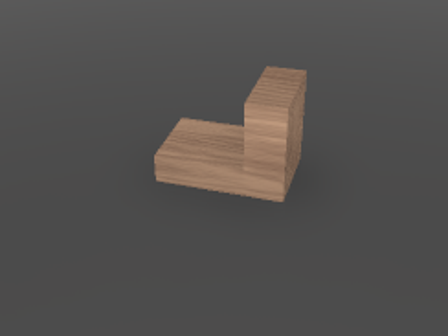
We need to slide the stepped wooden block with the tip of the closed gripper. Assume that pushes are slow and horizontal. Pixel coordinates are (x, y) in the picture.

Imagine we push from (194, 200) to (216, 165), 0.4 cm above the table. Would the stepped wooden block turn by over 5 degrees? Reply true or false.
true
